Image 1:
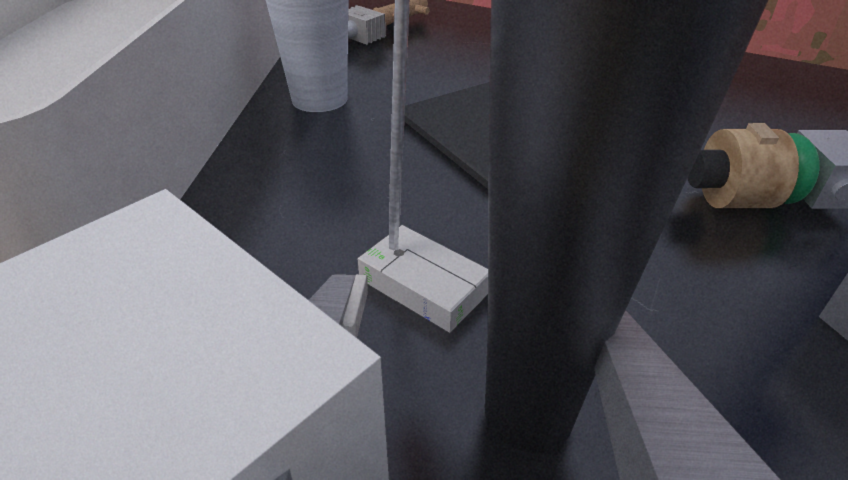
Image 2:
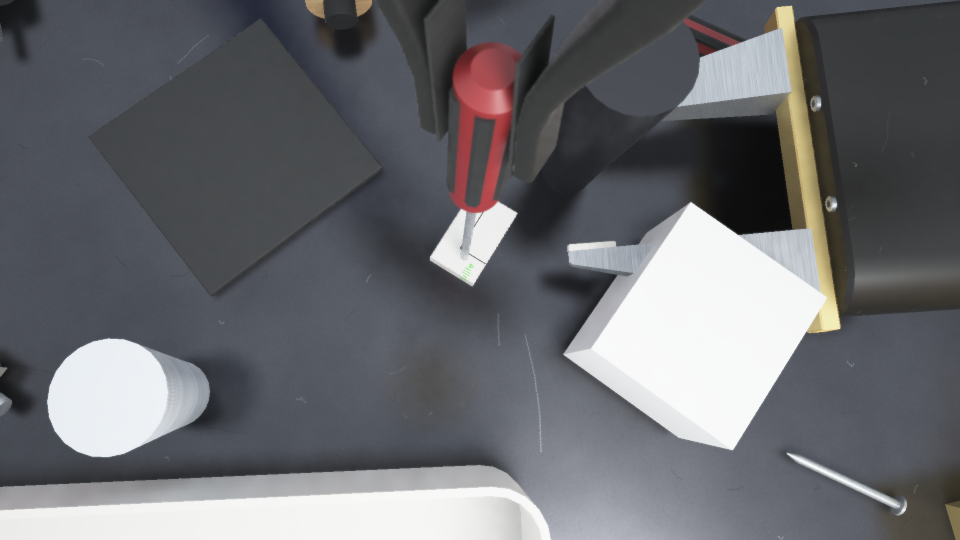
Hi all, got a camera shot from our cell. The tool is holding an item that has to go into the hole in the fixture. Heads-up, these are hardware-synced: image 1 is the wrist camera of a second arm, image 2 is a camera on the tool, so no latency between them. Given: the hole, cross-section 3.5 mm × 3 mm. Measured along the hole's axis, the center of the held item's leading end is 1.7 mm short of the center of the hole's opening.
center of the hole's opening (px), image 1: (399, 252)
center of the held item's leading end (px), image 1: (393, 247)
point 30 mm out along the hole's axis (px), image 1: (396, 162)
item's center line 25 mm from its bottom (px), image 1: (396, 172)
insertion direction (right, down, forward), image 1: [-0.01, 0.76, 0.64]
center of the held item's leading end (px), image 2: (464, 257)
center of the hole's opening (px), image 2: (464, 254)
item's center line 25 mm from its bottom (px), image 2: (467, 240)
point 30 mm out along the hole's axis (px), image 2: (468, 237)
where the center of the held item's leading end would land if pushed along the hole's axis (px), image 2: (464, 258)
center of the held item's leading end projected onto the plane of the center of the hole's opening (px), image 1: (393, 251)
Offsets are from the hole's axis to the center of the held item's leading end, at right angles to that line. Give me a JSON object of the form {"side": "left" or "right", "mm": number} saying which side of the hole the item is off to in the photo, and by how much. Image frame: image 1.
{"side": "left", "mm": 2}
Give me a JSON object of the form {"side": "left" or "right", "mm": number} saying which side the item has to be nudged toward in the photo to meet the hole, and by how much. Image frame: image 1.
{"side": "right", "mm": 2}
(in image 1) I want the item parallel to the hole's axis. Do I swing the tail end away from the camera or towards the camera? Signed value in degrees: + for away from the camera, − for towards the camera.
0
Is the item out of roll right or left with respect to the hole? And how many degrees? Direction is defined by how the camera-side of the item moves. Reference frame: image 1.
Can't tell exactly from this view: somewhere between 2 deg left and 28 deg right. I'd look again from closer, or from another side.
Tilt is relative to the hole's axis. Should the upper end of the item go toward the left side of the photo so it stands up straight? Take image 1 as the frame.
Yes
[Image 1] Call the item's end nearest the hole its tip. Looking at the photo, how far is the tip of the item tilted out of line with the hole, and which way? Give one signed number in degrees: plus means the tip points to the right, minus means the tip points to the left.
-3°
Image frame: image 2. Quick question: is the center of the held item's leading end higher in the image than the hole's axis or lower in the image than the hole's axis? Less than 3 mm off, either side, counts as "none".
none
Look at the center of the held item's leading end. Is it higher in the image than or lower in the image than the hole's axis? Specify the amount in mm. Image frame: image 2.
2 mm lower
